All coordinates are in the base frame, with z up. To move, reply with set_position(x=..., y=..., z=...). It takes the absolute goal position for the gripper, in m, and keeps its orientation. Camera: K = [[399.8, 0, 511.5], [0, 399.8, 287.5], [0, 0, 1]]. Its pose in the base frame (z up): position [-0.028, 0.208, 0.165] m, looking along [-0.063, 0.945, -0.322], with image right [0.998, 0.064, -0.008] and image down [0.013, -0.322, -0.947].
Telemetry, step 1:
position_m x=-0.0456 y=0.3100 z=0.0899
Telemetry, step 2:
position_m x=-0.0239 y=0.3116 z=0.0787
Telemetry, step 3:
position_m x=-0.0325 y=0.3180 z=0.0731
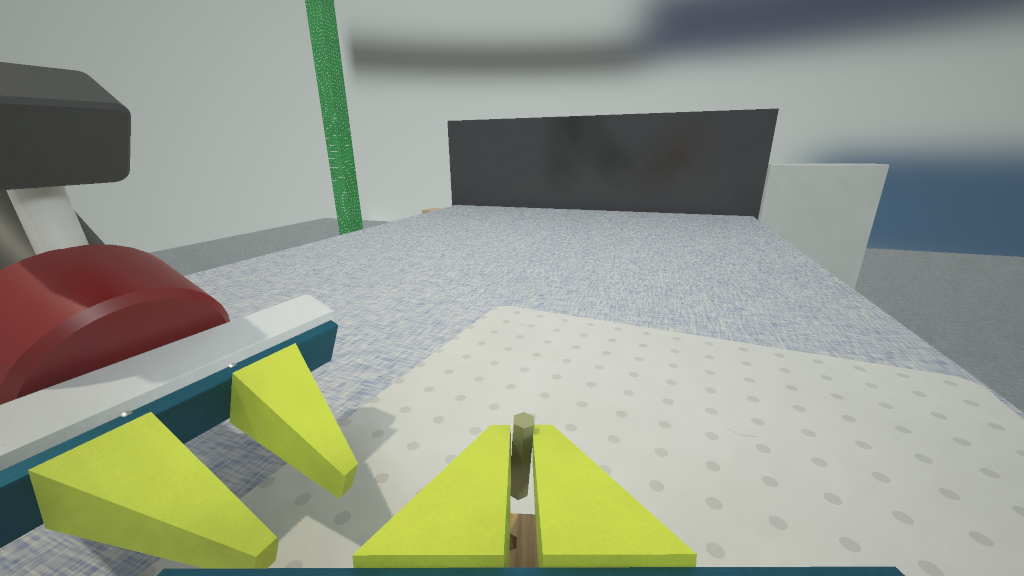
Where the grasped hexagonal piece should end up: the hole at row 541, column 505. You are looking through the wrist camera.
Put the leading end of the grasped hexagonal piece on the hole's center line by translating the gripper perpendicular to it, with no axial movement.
set_position(x=-0.0362, y=0.3086, z=0.0740)
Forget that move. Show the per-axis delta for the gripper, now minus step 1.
x=0.0131 y=0.0080 z=-0.0168
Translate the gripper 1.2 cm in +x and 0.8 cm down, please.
set_position(x=-0.0205, y=0.3180, z=0.0651)
